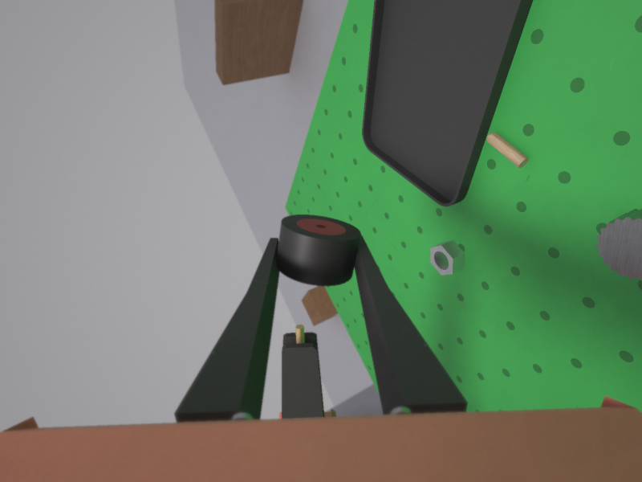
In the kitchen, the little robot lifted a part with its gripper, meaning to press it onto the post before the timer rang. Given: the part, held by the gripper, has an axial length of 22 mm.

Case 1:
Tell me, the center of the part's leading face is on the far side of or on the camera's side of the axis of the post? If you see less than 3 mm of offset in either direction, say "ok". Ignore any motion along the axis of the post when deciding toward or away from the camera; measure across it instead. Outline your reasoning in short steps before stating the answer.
Leading end at [314, 269], post at [299, 326]
Gap along the axis ≈ 26.3 mm
Pushed straight on, it lands at [315, 317]
Its miss has a component of 8.8 px away from the camera
Scale that way ≈ 1.07 px/mm
Offset = 8.8 / 1.07 = 8.2 mm
Final answer: far side

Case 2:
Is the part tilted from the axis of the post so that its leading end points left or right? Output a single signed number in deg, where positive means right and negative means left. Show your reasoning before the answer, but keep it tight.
Leading end at [314, 269]
20 mm back along its center line: [320, 230]
If it were straight, that would be at [313, 229]
The difference has a component of 7.5 px right
At about 2.15 px/mm, that's 7.5 / 2.15 = 3.5 mm
Its tail end leans asin(3.5 / 20) = 10° that way, so its leading end points left
Final answer: -10

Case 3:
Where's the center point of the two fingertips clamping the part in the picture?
[316, 250]

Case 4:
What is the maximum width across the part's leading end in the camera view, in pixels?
77 px

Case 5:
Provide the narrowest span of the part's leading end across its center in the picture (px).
30 px

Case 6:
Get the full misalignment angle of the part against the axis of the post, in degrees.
10°
